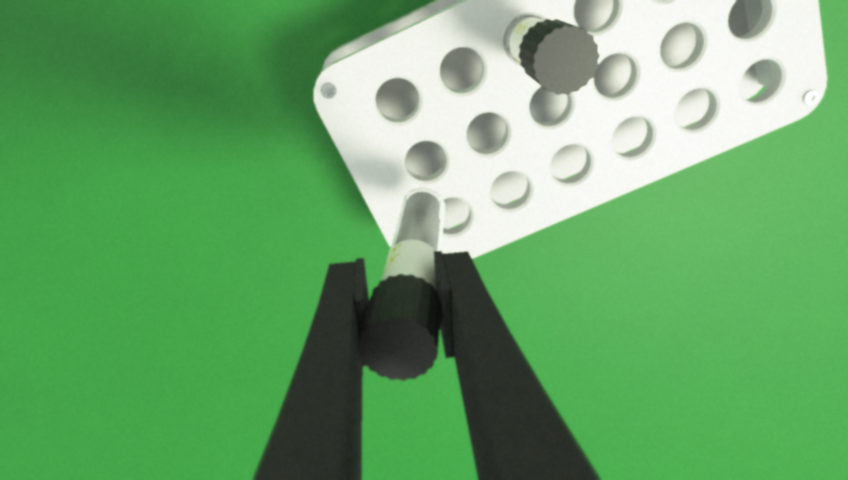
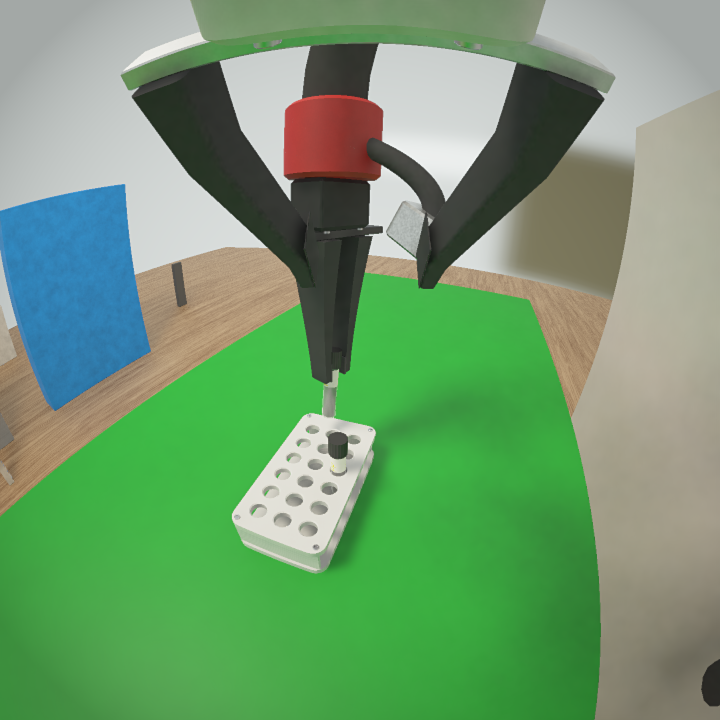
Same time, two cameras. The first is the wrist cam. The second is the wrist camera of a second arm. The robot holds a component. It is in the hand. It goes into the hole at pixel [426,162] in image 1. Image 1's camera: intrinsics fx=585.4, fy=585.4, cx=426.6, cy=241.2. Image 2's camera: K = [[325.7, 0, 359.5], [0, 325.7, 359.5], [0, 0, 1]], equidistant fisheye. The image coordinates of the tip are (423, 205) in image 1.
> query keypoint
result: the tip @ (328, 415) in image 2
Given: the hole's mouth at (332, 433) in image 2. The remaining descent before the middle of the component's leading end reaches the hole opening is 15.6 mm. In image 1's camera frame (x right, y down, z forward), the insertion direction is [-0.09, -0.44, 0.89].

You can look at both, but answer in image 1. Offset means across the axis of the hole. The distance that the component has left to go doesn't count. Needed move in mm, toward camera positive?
6.5 mm

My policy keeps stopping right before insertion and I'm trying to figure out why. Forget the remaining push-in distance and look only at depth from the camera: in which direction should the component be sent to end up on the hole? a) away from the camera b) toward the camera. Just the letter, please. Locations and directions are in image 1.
b

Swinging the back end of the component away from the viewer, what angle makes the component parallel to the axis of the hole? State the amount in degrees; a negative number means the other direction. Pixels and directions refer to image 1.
-1

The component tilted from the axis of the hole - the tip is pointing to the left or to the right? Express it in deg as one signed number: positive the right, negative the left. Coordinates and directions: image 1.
9

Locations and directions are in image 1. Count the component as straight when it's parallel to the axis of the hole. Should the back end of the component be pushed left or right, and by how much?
Right, 9°

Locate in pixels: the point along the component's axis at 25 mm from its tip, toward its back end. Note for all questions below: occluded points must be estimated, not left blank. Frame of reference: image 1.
(415, 251)

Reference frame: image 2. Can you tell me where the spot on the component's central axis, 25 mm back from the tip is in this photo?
(330, 389)

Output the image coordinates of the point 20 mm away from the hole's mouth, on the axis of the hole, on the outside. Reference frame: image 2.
(332, 416)

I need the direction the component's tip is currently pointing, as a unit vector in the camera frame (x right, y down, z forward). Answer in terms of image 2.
[-0.10, 0.94, 0.34]

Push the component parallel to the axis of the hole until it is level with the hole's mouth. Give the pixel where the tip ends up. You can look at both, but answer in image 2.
(328, 429)

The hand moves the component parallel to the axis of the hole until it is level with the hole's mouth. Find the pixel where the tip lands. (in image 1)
(419, 185)

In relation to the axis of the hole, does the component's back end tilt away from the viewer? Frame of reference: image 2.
yes

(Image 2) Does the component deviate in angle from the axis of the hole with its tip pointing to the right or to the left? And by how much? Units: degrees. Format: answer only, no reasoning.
5 deg left

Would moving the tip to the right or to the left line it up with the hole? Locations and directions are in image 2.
right

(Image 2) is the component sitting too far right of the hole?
no
